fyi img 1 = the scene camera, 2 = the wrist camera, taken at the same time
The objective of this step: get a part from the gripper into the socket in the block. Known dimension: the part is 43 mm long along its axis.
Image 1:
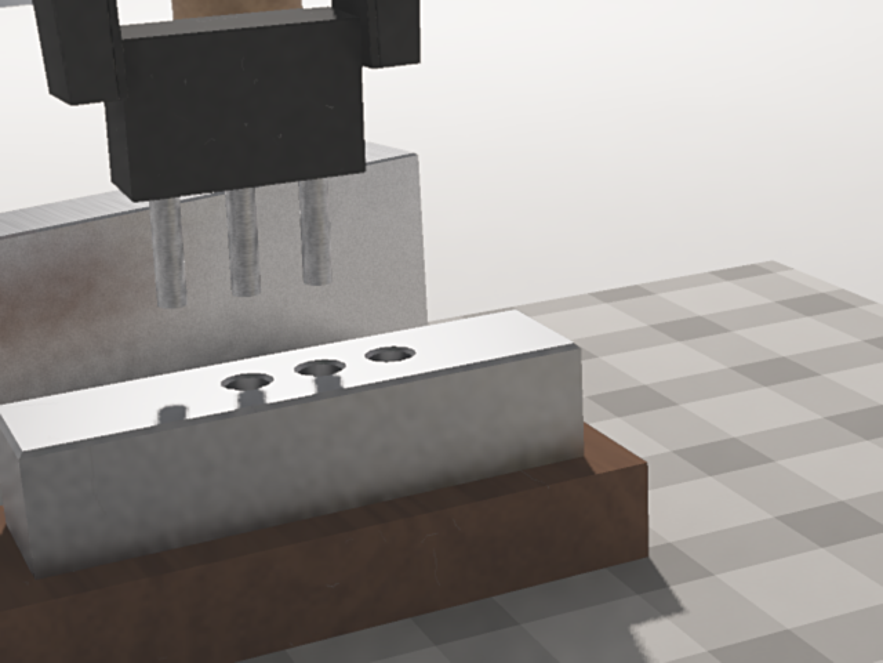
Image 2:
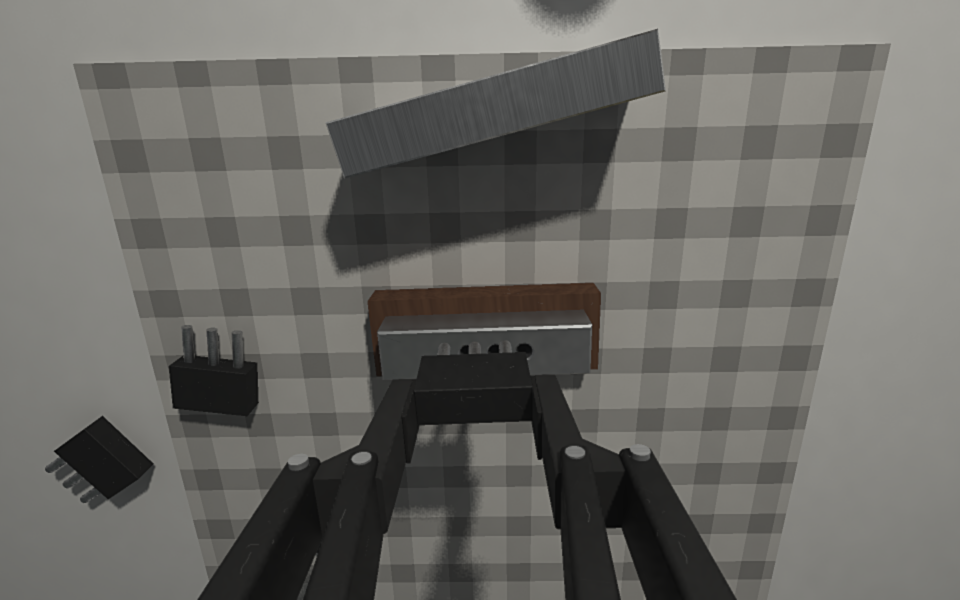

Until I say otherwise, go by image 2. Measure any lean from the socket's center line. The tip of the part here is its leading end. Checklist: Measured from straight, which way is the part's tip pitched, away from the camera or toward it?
The tip is pitched 2° toward the camera.

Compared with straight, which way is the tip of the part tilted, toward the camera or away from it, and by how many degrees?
Toward the camera, 2°

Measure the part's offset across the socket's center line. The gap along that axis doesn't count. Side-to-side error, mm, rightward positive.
-8.7 mm

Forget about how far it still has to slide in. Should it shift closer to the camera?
No
